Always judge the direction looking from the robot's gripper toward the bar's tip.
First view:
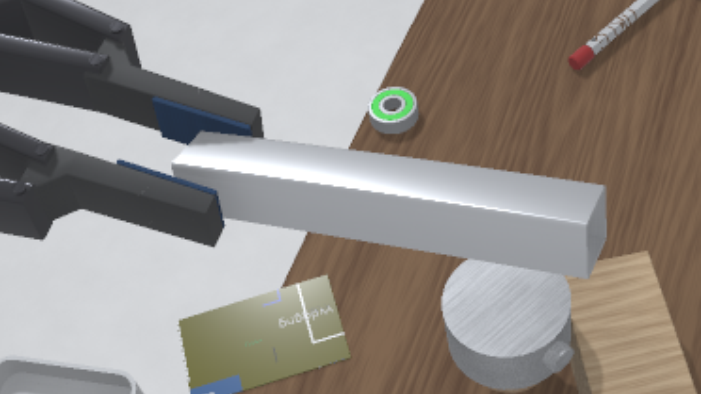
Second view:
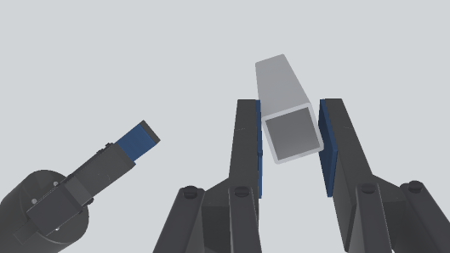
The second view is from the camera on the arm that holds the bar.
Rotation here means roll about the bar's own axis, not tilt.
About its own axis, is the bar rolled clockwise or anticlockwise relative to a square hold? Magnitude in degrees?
anticlockwise, 18°
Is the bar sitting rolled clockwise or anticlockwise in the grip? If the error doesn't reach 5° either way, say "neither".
anticlockwise
